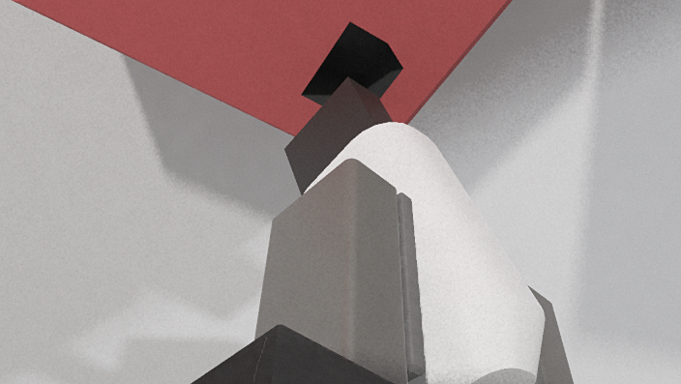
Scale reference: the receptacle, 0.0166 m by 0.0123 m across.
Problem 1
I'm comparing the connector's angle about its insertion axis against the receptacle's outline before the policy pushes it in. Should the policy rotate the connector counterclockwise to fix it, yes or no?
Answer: Yes.

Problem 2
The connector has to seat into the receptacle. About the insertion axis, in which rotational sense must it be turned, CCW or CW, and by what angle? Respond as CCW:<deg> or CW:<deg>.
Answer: CCW:12

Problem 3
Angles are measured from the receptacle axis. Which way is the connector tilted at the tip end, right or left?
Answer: Left

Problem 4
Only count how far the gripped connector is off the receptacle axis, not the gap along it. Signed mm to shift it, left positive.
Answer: -2.1 mm

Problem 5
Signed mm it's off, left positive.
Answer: 2.1 mm

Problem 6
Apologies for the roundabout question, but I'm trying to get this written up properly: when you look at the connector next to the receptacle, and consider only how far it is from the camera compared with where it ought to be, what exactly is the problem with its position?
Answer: It's too far from the camera
